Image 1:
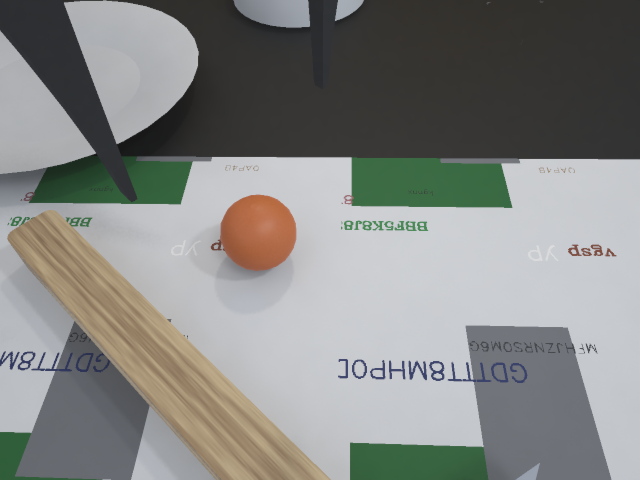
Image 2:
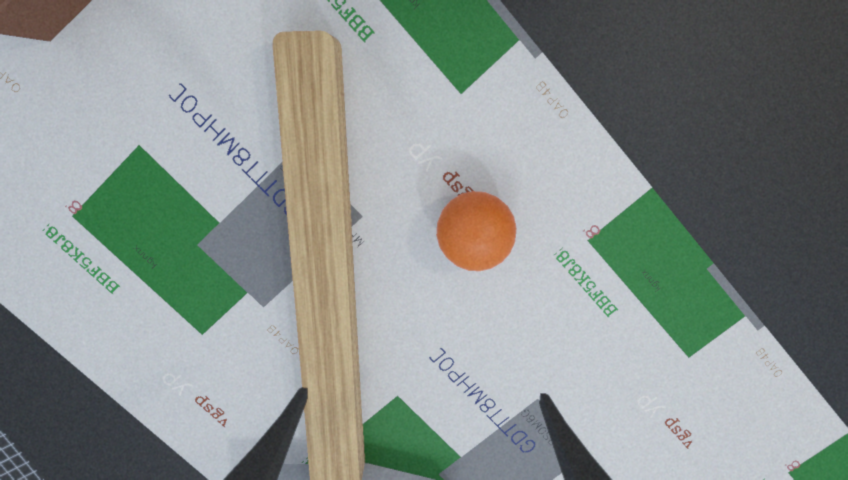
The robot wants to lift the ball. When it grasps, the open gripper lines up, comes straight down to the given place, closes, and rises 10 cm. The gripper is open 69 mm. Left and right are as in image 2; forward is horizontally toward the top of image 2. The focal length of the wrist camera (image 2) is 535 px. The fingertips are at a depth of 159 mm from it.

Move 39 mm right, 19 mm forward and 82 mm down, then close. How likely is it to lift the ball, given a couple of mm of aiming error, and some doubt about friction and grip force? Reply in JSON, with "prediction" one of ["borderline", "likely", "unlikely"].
{"prediction": "unlikely"}

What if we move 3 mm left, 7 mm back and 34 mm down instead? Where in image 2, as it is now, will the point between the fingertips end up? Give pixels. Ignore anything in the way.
(417, 361)

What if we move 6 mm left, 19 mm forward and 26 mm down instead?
(405, 302)
